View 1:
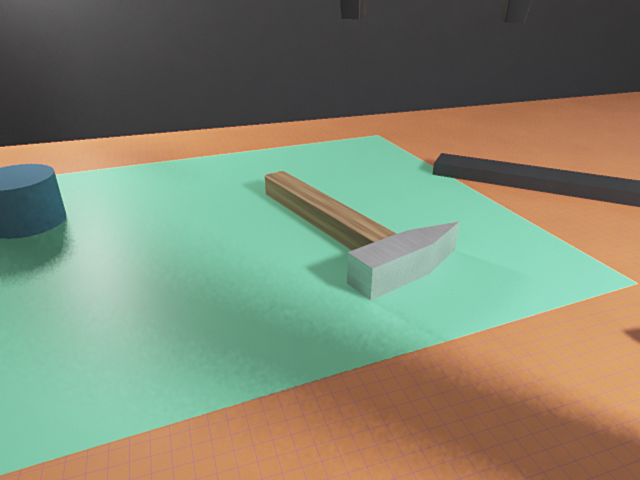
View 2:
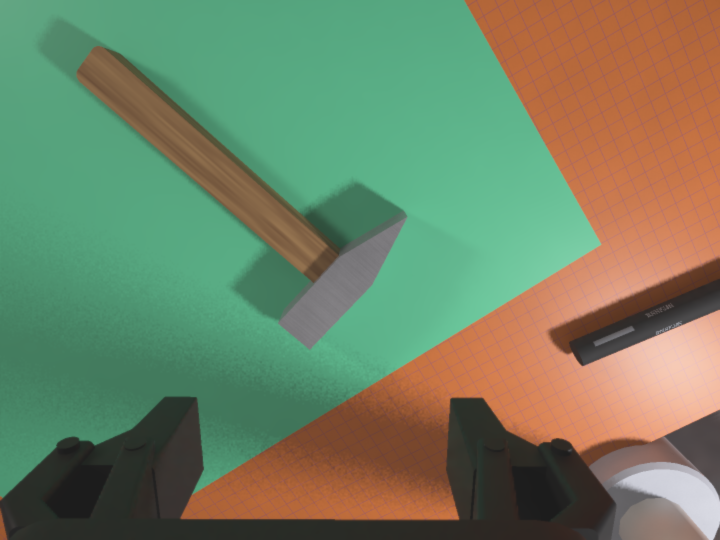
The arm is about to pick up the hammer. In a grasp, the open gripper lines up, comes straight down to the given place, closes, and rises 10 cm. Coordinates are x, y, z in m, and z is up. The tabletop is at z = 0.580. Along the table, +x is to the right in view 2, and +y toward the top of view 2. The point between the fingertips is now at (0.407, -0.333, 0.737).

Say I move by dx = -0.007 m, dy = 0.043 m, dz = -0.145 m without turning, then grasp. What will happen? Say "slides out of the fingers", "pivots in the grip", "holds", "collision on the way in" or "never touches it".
collision on the way in

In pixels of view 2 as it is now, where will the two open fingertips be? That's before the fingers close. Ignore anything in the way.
(266, 210) and (393, 210)

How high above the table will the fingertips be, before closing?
0.011 m

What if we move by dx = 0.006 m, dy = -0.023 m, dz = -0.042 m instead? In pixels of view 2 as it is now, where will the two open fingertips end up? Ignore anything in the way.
(257, 424) and (442, 425)

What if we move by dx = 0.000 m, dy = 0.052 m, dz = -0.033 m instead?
(219, 233) and (437, 233)

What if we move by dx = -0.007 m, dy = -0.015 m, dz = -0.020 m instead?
(203, 439) and (415, 440)

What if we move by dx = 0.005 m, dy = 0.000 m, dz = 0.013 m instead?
(204, 465) and (476, 466)
